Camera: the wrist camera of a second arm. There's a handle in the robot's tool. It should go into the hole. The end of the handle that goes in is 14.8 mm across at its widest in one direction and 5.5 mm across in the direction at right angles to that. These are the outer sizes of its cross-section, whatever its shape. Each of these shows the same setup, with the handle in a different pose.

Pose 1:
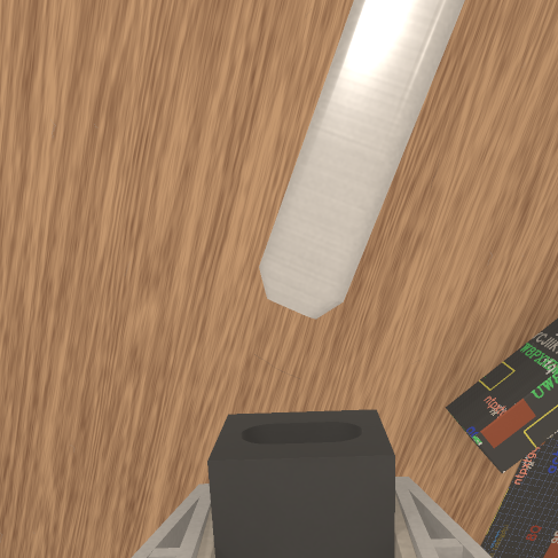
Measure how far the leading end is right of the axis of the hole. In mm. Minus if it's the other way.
-1
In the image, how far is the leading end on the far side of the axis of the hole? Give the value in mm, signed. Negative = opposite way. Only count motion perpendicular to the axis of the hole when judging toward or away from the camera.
1
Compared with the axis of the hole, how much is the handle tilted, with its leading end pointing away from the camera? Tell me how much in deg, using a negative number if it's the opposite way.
2
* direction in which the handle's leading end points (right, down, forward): [-0.36, 0.89, 0.28]
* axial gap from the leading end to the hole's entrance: 21 mm

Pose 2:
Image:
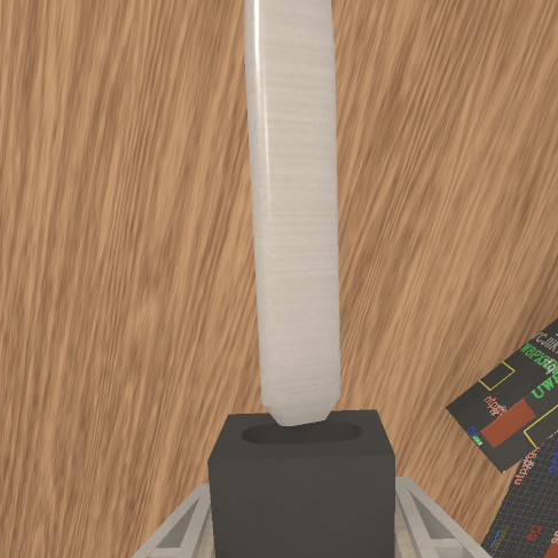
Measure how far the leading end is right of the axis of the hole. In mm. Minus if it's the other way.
0
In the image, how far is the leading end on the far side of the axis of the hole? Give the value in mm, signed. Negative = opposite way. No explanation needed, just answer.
5
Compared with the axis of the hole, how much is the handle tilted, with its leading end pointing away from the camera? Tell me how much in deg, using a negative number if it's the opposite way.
-1
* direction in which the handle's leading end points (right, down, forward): [0.03, 0.97, 0.25]
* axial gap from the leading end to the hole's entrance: 0 mm

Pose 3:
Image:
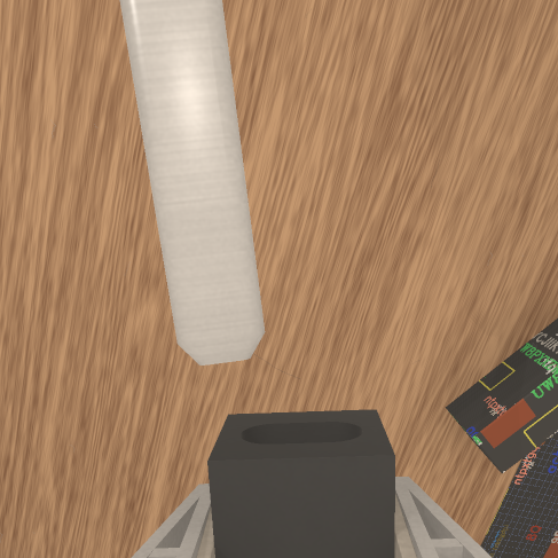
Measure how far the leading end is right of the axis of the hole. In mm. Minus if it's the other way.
-12
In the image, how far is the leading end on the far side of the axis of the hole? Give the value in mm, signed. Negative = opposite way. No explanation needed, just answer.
5
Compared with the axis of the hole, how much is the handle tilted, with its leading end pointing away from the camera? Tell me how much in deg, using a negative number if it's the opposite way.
-1
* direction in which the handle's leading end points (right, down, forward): [0.11, 0.96, 0.26]
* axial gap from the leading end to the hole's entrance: 12 mm

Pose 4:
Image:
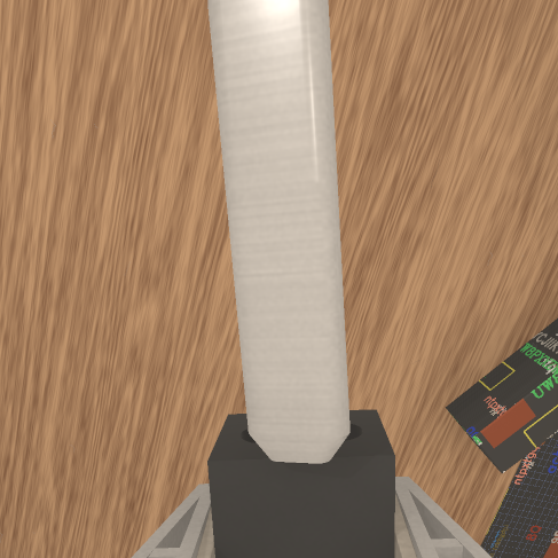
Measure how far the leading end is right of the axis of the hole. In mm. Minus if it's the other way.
0
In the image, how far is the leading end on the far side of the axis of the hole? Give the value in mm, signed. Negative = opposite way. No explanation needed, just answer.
-16
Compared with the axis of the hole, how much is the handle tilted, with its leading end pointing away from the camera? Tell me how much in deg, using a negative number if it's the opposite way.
-1
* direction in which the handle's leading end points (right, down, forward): [0.07, 0.96, 0.25]
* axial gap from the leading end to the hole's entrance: 1 mm

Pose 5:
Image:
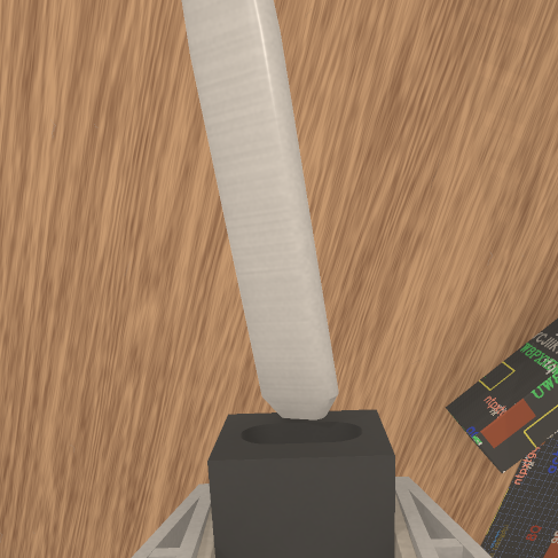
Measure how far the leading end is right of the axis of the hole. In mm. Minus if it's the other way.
0
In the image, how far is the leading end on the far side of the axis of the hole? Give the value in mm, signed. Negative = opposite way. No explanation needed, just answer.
5
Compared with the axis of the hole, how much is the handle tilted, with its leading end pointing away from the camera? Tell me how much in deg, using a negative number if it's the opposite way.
5
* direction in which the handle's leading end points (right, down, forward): [0.17, 0.92, 0.35]
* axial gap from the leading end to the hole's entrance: 1 mm

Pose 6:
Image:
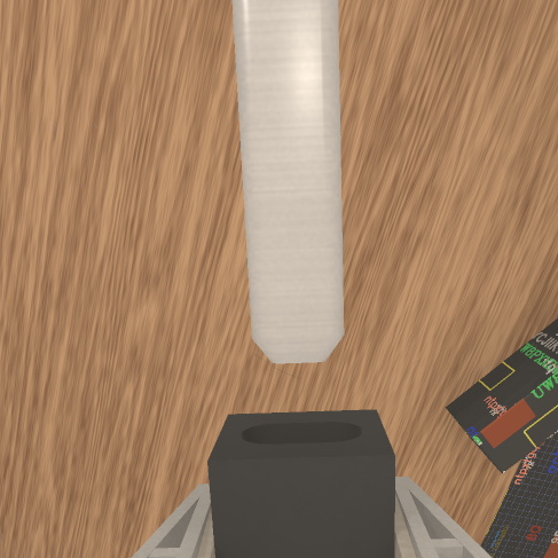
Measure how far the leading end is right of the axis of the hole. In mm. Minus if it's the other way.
0
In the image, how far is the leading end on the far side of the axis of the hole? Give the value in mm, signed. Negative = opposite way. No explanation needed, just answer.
0
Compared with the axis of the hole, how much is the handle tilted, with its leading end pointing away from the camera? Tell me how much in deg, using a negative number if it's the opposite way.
0
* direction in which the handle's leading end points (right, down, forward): [0.04, 0.96, 0.27]
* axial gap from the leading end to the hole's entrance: 12 mm

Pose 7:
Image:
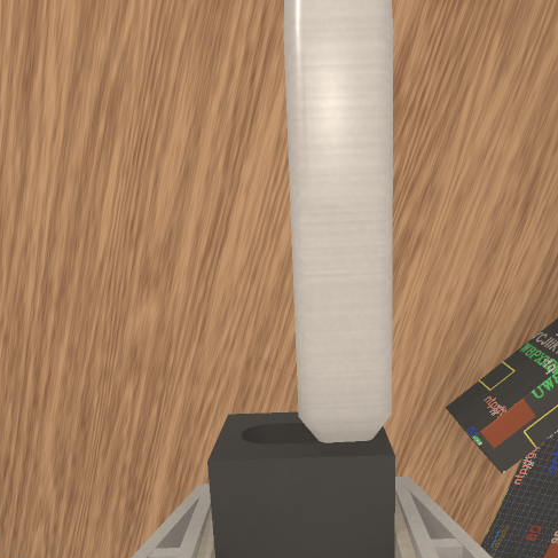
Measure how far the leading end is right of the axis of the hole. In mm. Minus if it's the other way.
7
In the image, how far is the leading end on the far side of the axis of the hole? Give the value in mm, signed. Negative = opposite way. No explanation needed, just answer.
-4
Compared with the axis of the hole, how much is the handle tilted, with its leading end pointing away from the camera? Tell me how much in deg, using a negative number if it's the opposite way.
0
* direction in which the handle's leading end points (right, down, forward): [0.04, 0.96, 0.27]
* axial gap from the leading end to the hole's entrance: 0 mm

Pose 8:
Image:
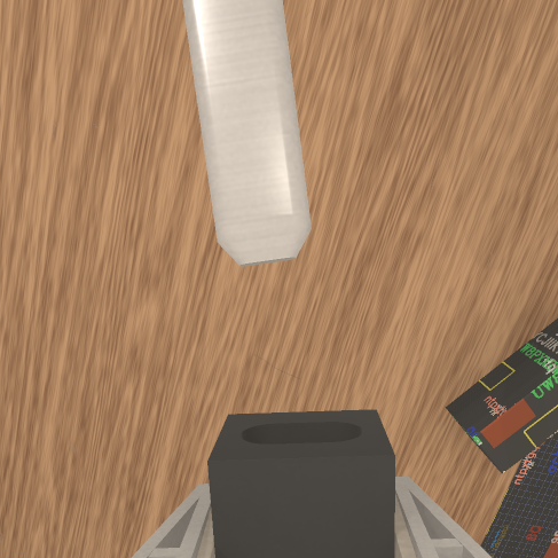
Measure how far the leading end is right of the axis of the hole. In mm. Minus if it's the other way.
-4
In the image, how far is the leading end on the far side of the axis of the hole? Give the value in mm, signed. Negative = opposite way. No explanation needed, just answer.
1
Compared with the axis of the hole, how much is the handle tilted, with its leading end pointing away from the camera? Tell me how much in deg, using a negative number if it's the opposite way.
-9
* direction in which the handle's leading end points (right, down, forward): [0.13, 0.98, 0.12]
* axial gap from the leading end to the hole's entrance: 28 mm
